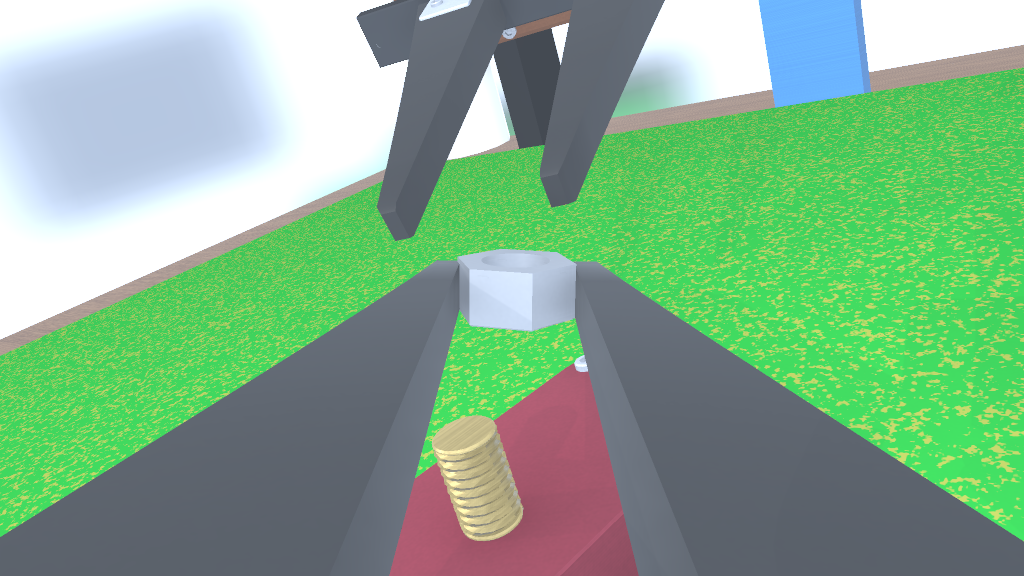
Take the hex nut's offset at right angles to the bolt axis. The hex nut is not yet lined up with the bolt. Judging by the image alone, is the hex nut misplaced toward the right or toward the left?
Toward the right
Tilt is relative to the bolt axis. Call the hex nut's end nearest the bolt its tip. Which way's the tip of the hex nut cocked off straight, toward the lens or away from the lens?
Toward
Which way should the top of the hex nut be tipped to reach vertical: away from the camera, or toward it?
toward
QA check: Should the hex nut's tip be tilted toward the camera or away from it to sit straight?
The tip should be tilted 3° away from the camera.
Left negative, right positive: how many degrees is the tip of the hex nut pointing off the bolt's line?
-17°
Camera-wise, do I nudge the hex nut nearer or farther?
nearer
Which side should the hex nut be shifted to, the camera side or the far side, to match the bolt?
The camera side, 11 mm.
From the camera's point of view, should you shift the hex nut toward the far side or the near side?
The near side
